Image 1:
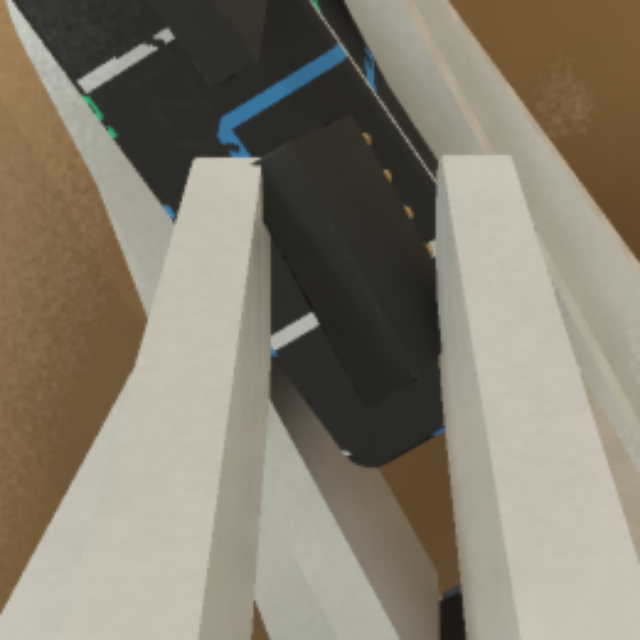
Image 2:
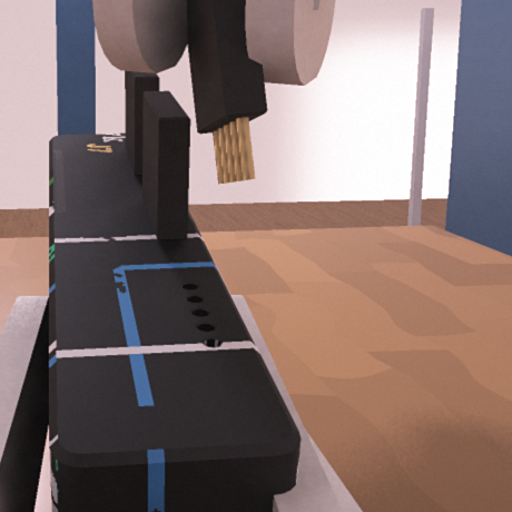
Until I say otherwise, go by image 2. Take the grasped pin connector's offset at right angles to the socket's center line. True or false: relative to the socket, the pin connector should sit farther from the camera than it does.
False
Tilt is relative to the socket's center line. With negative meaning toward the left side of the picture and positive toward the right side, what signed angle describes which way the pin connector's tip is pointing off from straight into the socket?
+9°
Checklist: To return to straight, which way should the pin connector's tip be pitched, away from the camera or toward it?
The tip should be pitched 19° away from the camera.
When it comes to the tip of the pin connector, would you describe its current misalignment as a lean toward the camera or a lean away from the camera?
Toward
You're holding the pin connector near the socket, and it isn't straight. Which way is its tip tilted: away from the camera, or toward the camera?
toward
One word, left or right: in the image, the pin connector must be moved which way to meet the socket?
left
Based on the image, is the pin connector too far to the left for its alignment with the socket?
No
